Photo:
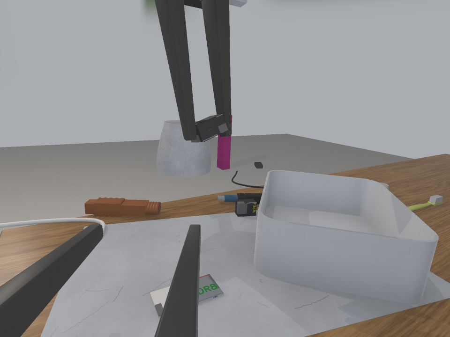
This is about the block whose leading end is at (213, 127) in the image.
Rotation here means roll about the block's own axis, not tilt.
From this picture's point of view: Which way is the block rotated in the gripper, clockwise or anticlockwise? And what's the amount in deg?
anticlockwise, 17.4°
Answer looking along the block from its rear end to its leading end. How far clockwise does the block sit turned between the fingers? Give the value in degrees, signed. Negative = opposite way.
17.4
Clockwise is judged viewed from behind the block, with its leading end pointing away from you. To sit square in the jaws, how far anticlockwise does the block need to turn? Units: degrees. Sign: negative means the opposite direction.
17.4
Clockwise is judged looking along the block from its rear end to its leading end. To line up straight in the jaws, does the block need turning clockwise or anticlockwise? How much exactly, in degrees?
anticlockwise, 17.4°
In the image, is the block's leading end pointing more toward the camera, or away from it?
toward
